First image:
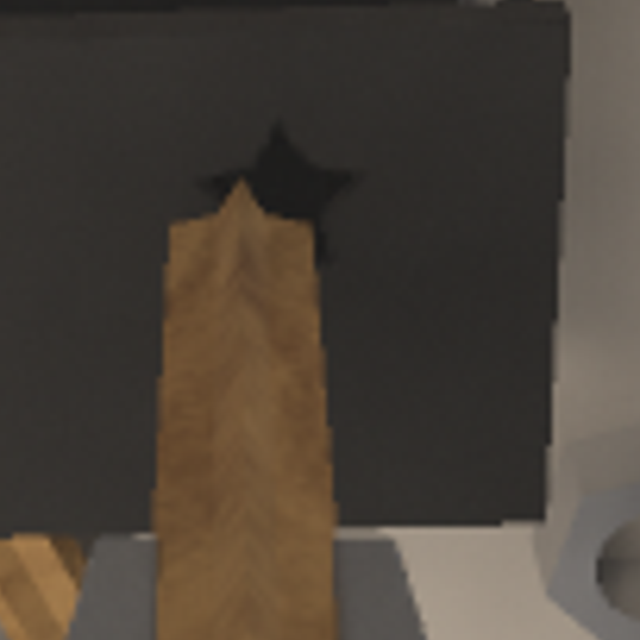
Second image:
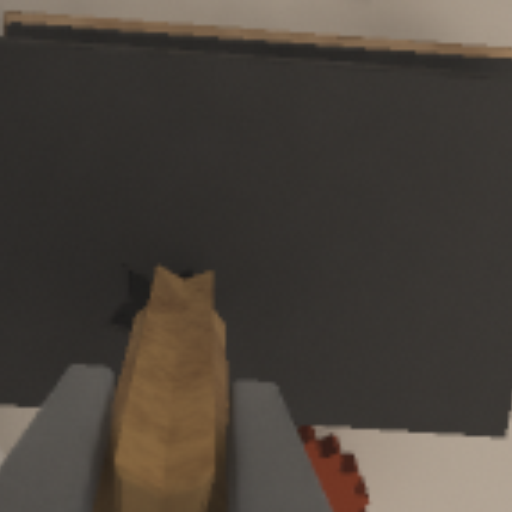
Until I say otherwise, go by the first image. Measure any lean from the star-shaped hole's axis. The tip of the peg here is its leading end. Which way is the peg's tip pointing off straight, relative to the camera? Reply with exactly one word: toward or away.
toward
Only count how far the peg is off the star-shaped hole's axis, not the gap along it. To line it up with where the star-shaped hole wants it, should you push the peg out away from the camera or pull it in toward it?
Pull in
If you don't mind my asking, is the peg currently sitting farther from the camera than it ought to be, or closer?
farther
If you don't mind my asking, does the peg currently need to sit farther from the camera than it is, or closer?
closer
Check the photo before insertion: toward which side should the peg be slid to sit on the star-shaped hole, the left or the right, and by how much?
The right, 4.0 mm
